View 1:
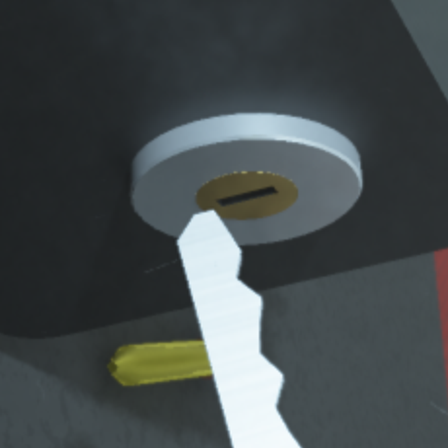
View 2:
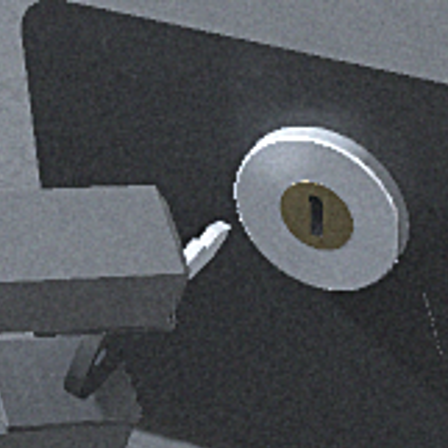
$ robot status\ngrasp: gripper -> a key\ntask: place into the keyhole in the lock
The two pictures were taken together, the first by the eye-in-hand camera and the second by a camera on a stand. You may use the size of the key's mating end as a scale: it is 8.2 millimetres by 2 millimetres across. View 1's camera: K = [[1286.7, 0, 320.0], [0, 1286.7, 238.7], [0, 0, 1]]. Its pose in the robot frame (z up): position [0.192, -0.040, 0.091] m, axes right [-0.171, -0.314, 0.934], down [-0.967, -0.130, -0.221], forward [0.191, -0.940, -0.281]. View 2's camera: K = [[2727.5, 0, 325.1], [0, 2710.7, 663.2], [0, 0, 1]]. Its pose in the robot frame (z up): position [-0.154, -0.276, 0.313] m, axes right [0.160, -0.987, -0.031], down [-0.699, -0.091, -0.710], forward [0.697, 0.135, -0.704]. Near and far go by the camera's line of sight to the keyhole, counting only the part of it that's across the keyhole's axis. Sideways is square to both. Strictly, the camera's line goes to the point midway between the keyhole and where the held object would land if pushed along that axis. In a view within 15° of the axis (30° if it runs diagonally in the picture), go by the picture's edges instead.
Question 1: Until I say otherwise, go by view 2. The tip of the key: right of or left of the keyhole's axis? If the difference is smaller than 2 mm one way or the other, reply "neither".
left
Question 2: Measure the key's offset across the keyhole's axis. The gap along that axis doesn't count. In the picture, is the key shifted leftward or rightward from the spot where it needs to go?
It's shifted leftward.
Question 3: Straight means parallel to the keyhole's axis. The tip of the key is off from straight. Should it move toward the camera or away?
toward
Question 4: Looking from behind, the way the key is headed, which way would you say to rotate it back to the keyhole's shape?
Counterclockwise.
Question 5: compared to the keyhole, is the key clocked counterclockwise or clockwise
clockwise
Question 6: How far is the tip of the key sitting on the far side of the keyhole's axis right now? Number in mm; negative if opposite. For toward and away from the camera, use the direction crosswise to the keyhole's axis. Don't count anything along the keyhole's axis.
7.8
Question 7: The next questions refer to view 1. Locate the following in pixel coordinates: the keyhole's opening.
(247, 196)
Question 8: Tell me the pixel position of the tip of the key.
(204, 216)
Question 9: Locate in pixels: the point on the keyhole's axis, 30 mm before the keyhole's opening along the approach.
(261, 404)
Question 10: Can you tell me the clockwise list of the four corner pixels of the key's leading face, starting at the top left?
(194, 215), (213, 210), (214, 218), (195, 222)
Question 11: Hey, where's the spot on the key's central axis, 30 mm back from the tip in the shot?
(267, 436)
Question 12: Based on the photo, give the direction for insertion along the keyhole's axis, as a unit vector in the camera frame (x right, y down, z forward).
[-0.08, -0.90, 0.43]
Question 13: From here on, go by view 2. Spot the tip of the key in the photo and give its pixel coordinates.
(223, 229)
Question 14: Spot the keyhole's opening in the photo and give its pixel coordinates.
(316, 216)
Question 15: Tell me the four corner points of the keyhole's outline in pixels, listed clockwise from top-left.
(309, 194), (322, 197), (323, 237), (311, 234)
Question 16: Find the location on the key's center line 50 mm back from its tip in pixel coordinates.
(96, 347)
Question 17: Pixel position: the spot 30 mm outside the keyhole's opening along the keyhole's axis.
(242, 313)
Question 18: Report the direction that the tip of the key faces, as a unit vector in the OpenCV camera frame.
[0.38, -0.50, 0.78]
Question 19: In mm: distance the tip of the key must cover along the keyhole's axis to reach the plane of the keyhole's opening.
9.1 mm
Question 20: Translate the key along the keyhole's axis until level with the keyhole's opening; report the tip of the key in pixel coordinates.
(245, 201)
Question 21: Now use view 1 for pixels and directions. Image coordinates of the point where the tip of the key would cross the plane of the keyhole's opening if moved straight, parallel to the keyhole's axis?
(201, 153)
